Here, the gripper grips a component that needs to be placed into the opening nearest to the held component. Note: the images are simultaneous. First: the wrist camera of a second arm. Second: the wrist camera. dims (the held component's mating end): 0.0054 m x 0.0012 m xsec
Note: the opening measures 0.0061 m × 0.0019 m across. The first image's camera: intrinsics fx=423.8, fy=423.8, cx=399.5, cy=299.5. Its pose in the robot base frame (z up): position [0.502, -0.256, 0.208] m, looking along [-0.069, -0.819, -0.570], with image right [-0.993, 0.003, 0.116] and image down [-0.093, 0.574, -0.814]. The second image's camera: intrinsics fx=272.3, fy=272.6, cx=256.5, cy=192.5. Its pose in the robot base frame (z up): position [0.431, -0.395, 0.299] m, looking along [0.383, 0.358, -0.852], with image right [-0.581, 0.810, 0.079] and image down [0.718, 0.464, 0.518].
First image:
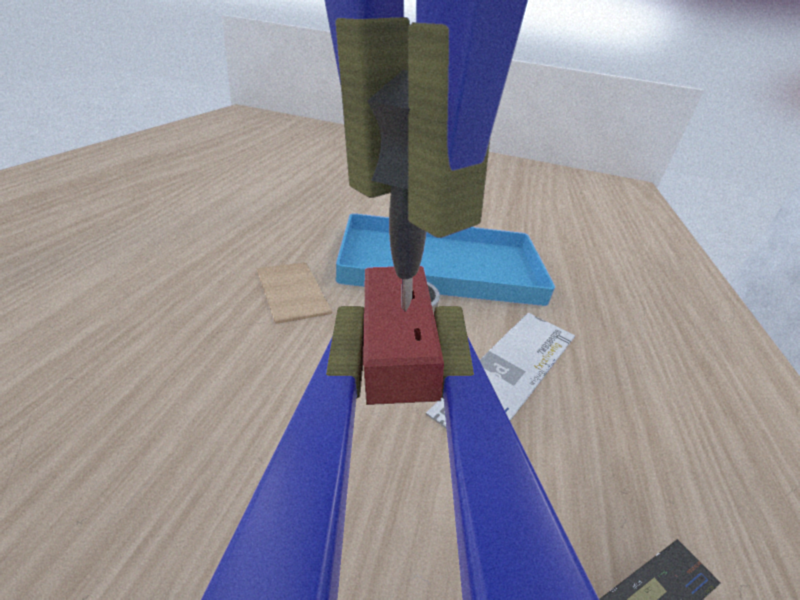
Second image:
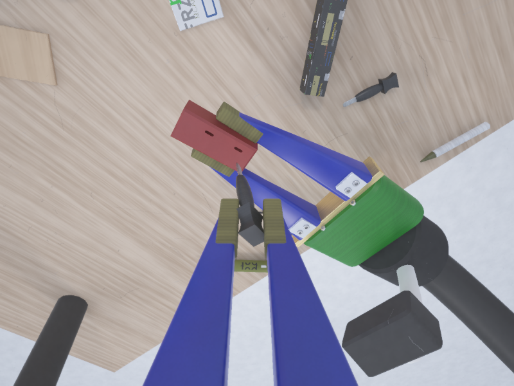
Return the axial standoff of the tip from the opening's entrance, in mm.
11.5 mm
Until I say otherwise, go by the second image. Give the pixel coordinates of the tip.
[237, 164]
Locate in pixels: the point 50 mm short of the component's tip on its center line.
[251, 223]
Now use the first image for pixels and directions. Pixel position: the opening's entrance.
[417, 334]
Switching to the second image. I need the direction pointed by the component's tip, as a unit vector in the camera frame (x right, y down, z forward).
[-0.19, -0.69, 0.70]
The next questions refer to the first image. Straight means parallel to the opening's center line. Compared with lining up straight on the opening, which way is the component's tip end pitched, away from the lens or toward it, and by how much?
Away from the lens, 13°
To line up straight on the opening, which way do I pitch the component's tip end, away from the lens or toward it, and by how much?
Toward the lens, 13°
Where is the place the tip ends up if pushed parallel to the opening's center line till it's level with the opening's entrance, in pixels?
[406, 340]
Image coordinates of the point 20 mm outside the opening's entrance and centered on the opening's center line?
[419, 276]
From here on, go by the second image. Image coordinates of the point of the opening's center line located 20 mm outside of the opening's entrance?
[236, 165]
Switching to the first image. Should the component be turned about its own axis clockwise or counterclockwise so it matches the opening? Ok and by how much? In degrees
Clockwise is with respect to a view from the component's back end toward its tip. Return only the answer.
Counterclockwise, 27°
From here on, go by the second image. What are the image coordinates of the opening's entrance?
[238, 149]
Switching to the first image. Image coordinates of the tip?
[406, 308]
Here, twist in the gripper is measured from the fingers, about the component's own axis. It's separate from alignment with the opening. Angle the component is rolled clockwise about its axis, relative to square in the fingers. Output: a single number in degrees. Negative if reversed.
-30
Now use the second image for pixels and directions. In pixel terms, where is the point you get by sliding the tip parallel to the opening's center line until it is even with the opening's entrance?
[238, 155]
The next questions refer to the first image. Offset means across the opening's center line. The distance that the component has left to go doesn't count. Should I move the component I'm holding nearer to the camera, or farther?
I should move it farther.
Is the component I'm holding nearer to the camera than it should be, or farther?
It's nearer than it should be.
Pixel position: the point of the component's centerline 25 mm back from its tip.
[408, 237]
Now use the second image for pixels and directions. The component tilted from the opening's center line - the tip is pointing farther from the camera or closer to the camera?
Closer
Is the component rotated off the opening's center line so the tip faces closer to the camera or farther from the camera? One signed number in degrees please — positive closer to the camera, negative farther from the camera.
6
